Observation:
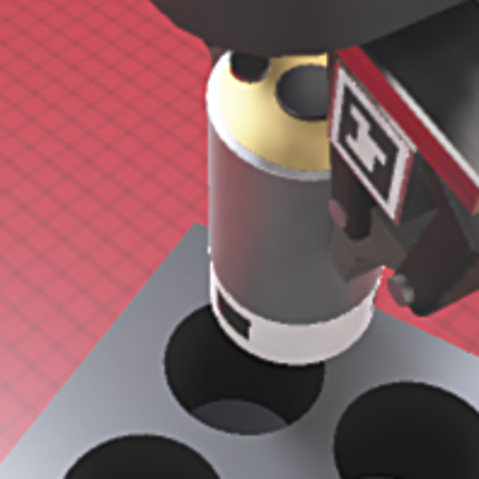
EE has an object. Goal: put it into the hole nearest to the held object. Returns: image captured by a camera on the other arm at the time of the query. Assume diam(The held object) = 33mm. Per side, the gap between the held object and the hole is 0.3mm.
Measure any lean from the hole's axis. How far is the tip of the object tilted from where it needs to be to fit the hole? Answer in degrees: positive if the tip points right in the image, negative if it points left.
+2°

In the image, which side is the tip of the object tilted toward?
Right

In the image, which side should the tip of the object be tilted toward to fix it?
Left

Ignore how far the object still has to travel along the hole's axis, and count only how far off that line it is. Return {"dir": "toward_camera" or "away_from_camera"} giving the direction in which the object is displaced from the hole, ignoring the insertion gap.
{"dir": "away_from_camera"}

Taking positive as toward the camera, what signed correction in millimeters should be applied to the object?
+8.2 mm

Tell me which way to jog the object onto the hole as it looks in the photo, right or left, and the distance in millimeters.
Left, 7.8 millimeters

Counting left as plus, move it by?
7.8 mm

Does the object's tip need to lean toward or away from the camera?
It needs to lean toward the camera.

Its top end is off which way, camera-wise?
Toward the camera.
